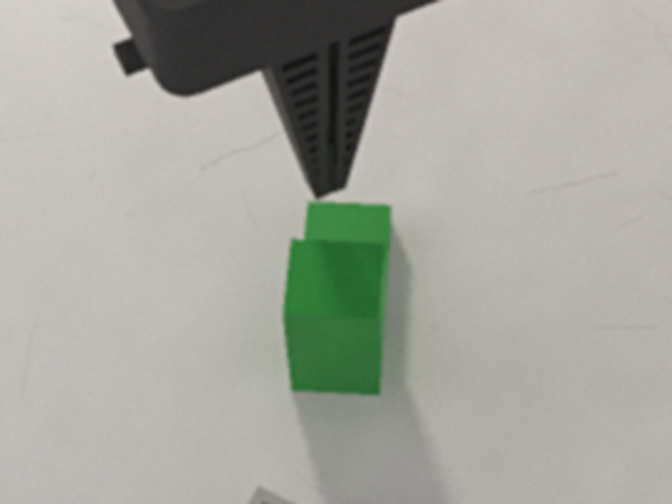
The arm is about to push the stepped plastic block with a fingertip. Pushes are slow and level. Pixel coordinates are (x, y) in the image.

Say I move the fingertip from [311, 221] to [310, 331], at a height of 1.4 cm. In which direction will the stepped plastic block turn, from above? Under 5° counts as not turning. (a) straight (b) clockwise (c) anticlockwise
c
